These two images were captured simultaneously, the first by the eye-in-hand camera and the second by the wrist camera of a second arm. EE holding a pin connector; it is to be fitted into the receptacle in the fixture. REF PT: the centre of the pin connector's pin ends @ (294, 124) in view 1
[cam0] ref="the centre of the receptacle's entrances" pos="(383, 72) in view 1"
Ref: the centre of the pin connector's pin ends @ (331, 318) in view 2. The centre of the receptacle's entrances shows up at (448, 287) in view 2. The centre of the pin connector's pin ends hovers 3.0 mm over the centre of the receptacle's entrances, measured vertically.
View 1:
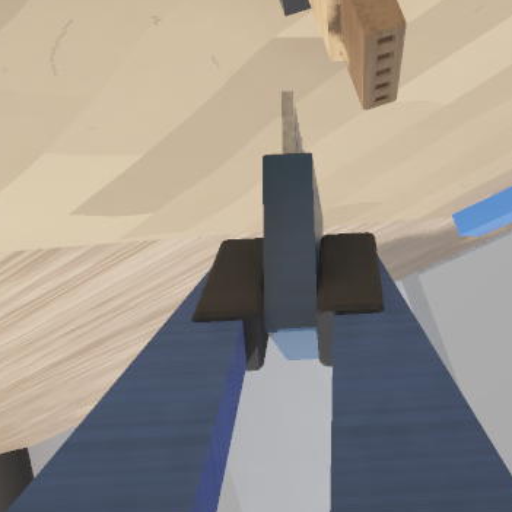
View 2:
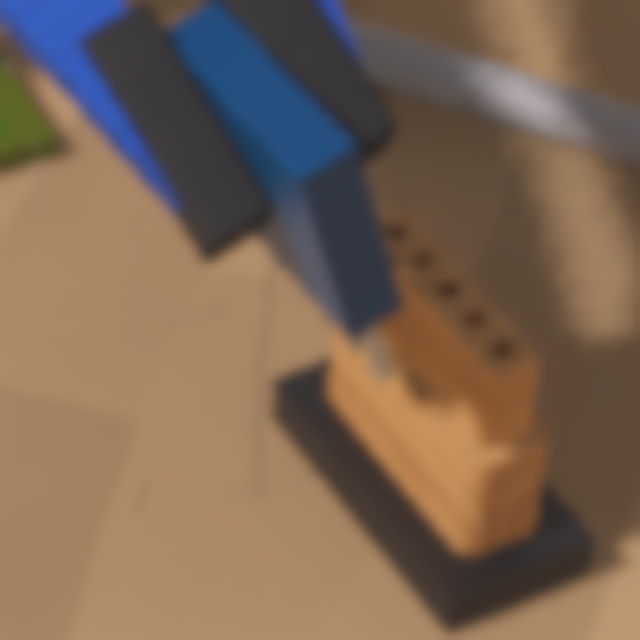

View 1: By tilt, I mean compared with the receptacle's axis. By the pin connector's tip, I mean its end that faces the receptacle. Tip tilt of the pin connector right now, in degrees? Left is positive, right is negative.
-15.9°
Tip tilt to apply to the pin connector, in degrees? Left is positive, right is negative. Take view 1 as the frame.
+15.9°
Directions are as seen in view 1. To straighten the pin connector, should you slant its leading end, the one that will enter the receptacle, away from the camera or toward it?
toward
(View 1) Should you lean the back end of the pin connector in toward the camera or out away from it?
away
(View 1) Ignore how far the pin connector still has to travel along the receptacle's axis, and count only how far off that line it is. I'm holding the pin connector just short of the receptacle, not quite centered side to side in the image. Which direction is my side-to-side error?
Leftward.
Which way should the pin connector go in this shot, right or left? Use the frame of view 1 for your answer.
It should go right.
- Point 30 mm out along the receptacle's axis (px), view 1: (459, 268)
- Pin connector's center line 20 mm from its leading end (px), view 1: (297, 262)
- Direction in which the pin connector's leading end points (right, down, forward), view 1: [-0.05, -0.94, 0.35]
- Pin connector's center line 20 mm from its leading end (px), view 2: (283, 174)
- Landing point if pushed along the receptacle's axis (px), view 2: (329, 340)
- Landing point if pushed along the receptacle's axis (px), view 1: (287, 106)
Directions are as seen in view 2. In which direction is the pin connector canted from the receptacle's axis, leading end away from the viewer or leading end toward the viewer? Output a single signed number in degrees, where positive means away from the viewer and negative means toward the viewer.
6.8
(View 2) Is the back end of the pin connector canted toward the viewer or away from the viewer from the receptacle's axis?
Toward
